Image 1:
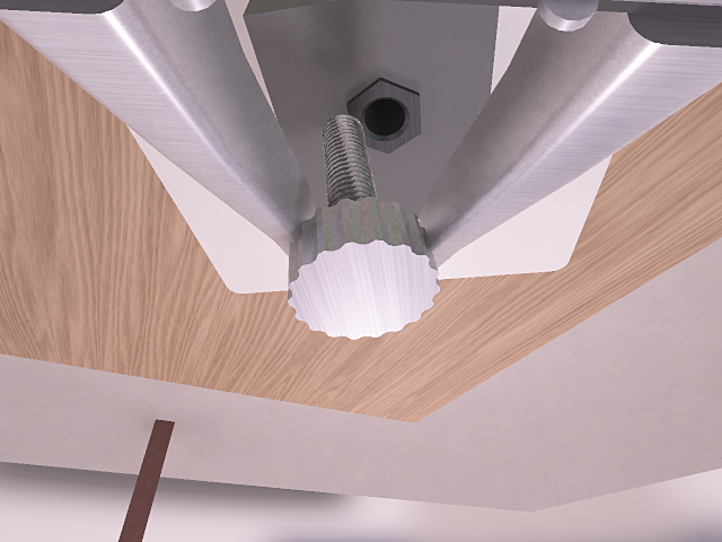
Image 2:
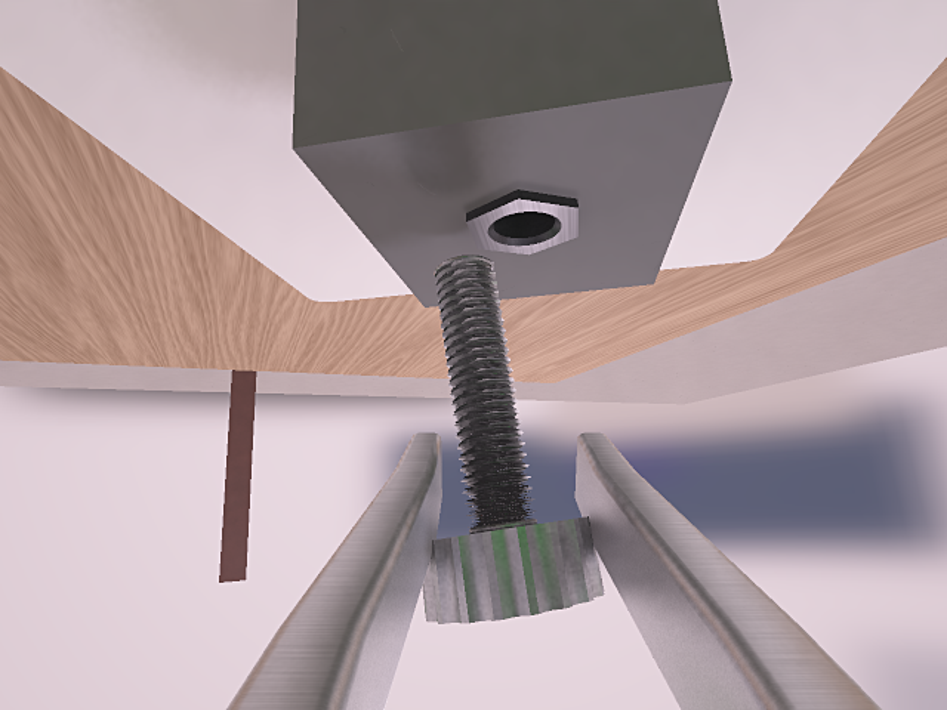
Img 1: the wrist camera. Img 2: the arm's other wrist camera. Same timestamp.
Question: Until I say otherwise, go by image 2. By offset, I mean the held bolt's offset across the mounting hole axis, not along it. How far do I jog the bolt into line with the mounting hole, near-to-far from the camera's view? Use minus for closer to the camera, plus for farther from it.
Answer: +2 mm

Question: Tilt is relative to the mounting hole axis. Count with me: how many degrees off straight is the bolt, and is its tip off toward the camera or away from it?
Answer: 4 degrees, away from the camera.

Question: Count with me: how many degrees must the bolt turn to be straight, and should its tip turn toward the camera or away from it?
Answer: 4 degrees, toward the camera.

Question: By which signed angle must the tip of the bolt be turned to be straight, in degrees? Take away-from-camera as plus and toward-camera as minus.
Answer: -4°

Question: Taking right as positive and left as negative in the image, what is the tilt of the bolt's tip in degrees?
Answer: -6°

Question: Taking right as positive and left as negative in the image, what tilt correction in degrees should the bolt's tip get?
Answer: 6°

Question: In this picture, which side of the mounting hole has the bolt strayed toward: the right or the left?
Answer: It has strayed toward the left.

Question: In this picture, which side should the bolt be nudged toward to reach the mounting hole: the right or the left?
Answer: It should be nudged toward the right.

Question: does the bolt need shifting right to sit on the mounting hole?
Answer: yes
